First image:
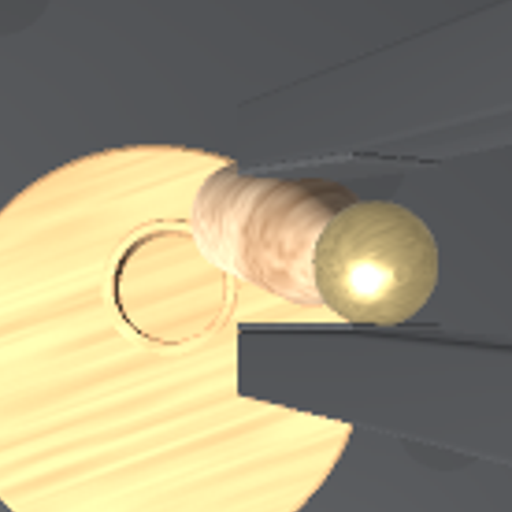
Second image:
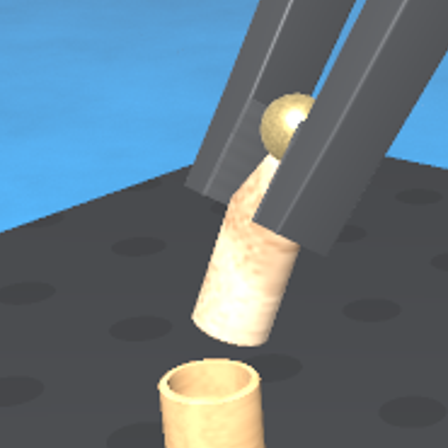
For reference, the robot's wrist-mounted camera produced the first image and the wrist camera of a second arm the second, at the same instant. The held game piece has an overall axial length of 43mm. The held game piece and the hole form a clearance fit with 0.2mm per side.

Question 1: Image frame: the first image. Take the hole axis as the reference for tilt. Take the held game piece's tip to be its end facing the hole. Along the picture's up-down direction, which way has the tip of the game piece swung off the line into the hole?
Upward

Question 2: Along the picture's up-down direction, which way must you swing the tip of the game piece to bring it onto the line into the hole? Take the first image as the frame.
Downward

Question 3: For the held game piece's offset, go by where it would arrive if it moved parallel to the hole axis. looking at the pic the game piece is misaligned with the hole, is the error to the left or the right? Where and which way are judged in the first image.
to the right

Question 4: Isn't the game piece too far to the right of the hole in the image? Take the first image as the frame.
Yes

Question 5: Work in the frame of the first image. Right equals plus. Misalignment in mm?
8.5 mm

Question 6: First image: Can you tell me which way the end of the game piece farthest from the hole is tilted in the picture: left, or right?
Right

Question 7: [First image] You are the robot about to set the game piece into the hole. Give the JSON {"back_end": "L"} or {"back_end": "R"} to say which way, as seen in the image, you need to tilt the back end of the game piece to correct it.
{"back_end": "L"}

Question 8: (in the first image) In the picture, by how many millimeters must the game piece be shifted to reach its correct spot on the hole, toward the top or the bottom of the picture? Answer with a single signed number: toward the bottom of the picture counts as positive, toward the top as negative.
+7.9 mm
